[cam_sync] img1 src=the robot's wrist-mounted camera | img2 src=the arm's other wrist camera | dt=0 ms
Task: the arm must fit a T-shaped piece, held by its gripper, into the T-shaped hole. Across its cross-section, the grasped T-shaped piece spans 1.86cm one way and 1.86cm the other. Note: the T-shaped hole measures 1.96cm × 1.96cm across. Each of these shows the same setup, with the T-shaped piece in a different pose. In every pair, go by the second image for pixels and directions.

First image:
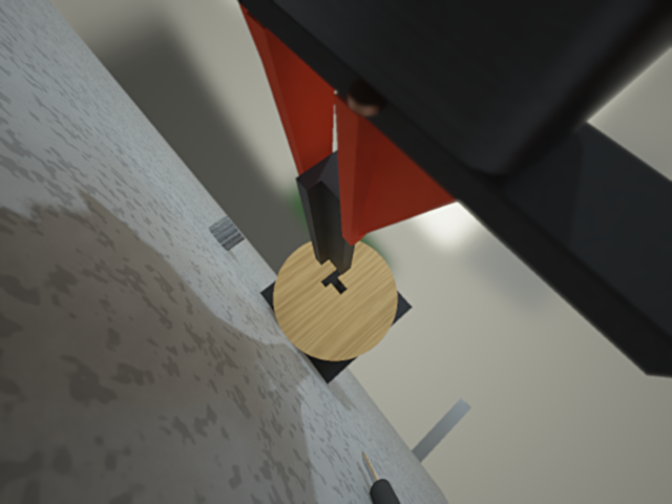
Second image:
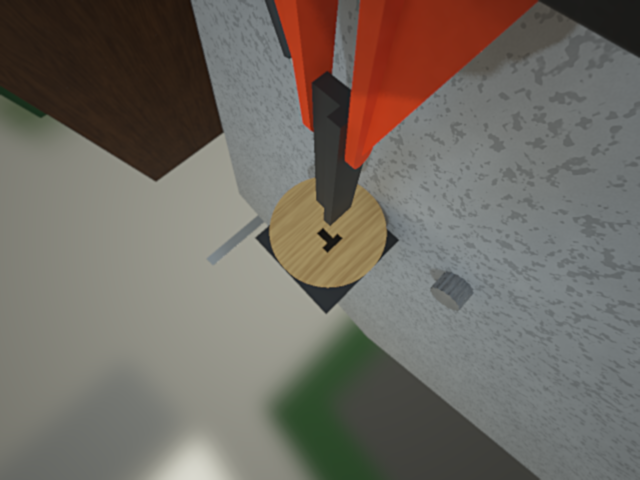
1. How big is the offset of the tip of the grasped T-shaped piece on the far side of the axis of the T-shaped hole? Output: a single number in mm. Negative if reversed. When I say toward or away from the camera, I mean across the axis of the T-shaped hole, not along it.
0

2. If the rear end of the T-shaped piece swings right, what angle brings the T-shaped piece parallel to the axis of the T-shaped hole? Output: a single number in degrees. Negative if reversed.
0.0

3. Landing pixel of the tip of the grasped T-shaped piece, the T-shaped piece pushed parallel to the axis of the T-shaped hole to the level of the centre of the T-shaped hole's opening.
(327, 237)

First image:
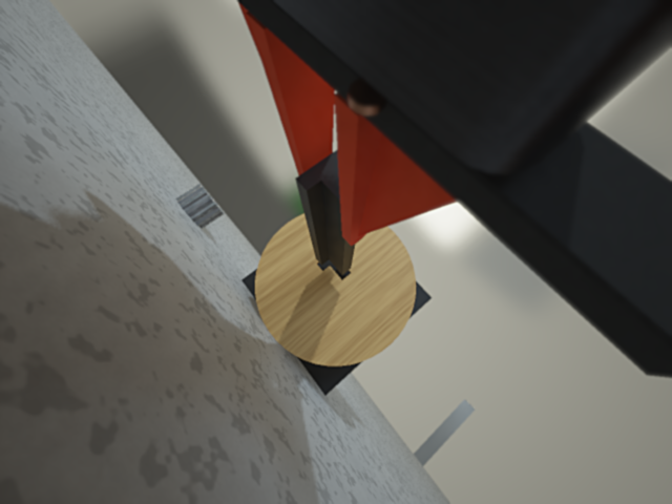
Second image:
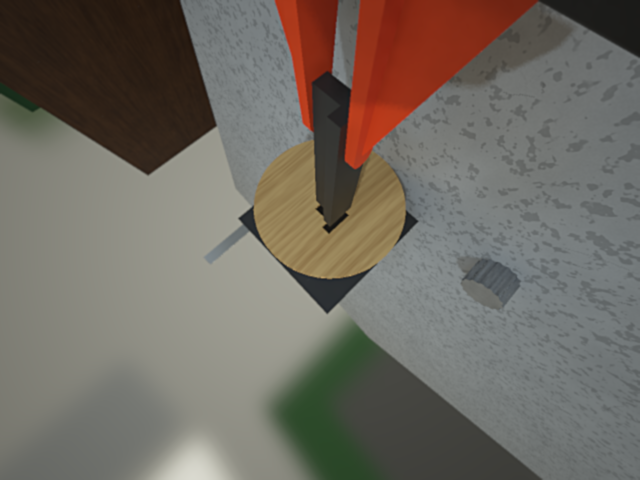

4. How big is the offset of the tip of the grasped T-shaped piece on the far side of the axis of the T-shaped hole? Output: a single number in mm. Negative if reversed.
0

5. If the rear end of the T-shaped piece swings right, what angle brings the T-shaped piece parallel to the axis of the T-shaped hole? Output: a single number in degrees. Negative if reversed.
-0.1

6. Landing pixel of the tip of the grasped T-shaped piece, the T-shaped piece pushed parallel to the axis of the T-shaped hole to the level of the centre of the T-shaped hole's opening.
(329, 214)

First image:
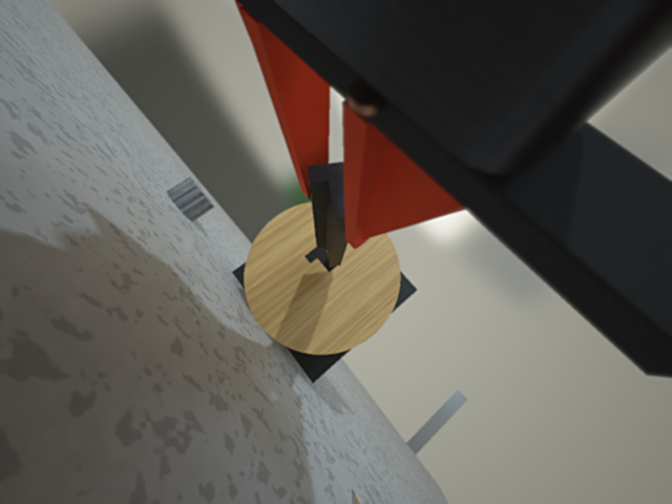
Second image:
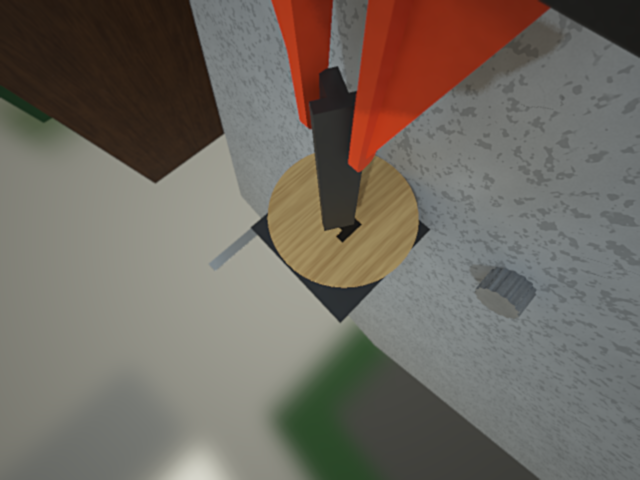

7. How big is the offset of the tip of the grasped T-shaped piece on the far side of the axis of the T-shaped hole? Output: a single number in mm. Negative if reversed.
-1

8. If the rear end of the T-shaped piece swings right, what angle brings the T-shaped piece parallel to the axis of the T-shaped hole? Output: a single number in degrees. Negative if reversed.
2.8

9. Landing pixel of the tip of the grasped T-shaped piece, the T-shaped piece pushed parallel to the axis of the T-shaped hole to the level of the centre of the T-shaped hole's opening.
(334, 223)
